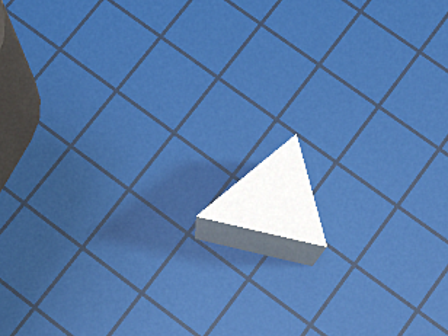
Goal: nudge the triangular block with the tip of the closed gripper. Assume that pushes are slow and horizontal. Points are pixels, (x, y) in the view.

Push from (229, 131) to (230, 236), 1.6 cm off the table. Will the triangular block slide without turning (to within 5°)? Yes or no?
No

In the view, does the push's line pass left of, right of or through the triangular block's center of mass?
Left of it

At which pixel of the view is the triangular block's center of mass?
(268, 211)

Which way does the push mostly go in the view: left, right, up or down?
down
